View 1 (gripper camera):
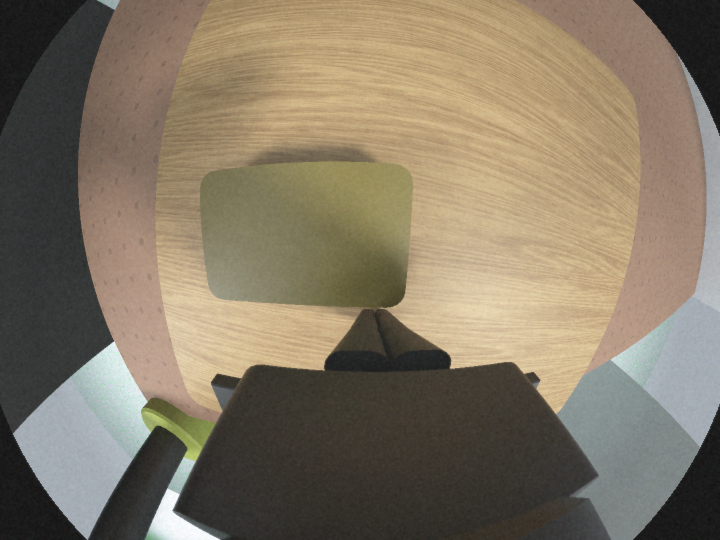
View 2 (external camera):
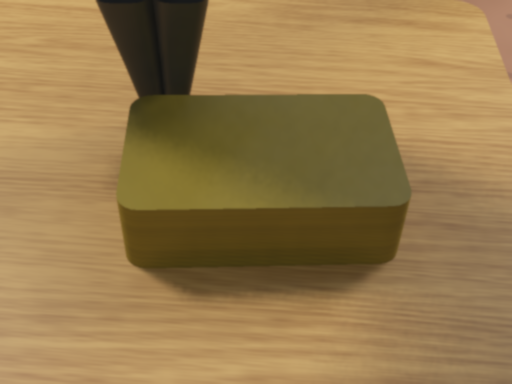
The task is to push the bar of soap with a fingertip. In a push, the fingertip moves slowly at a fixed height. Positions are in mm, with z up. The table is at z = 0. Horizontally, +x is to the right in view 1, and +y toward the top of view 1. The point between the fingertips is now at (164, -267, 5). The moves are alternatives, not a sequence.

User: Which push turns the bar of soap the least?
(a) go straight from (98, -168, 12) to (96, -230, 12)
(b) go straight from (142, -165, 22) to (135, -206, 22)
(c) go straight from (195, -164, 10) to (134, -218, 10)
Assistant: (b)

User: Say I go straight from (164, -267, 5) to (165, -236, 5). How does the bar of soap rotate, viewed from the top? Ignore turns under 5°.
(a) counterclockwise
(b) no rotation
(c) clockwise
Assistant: a

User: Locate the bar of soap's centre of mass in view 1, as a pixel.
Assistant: (302, 232)

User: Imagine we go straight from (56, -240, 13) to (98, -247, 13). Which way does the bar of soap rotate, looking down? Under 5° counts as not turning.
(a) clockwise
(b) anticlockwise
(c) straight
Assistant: b

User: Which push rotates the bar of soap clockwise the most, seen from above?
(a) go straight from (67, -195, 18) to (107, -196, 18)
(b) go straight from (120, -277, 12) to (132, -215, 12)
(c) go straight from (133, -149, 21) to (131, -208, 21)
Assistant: (a)

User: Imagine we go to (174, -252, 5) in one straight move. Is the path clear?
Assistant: No.

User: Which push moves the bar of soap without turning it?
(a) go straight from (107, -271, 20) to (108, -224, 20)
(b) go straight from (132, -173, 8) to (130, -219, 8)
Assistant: (b)
